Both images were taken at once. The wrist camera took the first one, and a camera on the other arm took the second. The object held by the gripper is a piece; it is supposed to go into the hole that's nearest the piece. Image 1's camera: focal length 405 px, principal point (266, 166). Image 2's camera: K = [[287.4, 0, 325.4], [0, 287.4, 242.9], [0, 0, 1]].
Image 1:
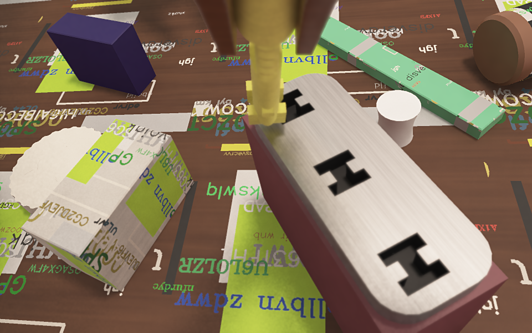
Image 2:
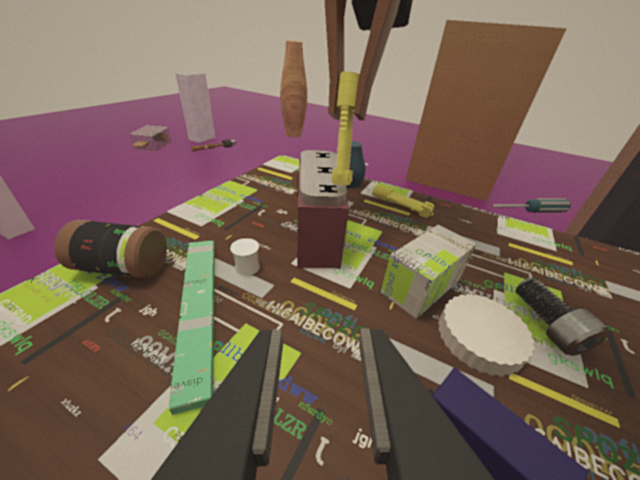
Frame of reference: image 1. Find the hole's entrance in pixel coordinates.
(290, 106)
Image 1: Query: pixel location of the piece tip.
(265, 110)
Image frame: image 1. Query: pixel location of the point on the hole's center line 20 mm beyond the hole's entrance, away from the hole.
(284, 64)
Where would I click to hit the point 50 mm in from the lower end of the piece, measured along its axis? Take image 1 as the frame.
(265, 23)
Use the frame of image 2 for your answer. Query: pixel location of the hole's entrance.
(328, 188)
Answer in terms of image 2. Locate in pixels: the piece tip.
(341, 184)
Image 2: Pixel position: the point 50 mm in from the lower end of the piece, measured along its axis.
(347, 114)
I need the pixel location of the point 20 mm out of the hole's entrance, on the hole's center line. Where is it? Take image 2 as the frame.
(330, 164)
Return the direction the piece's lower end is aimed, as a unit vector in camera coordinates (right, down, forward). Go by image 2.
[-0.07, 0.96, 0.28]
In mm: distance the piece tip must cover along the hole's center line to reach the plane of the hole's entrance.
3.8 mm
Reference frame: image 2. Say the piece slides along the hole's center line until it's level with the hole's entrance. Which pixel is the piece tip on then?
(340, 188)
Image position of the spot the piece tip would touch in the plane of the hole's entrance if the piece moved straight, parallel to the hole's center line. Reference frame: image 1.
(267, 117)
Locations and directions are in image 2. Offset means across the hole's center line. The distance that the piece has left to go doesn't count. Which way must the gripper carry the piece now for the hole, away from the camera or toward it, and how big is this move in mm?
Toward the camera, 1.8 mm.
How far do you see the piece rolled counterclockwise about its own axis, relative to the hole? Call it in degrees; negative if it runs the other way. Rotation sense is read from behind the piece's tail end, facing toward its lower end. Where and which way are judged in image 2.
-23
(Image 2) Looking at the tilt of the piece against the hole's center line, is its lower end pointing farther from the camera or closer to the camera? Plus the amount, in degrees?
Closer, 21 deg
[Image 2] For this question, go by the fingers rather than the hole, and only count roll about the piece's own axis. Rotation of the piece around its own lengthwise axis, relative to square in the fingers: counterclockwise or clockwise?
Counterclockwise
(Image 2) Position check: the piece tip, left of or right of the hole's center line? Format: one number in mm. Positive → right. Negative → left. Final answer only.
9.9
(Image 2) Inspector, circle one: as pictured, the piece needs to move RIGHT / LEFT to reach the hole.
Left
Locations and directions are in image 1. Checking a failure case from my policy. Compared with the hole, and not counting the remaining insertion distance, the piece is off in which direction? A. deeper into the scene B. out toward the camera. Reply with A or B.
B
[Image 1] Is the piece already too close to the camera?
Yes
